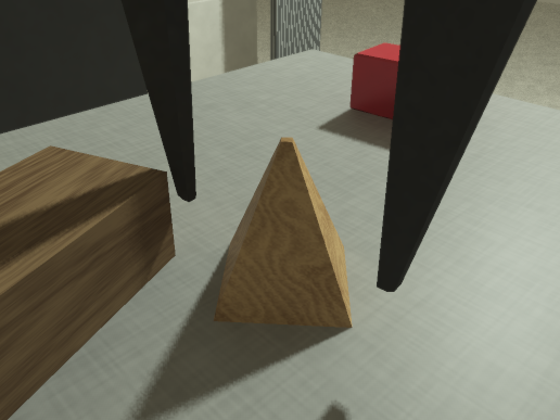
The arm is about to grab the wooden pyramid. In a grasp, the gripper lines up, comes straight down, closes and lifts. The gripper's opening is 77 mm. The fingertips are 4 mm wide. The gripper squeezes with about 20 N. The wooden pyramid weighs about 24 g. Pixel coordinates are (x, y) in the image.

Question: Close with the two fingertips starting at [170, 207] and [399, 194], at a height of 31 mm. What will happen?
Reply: It's held firmly, and lifts cleanly.
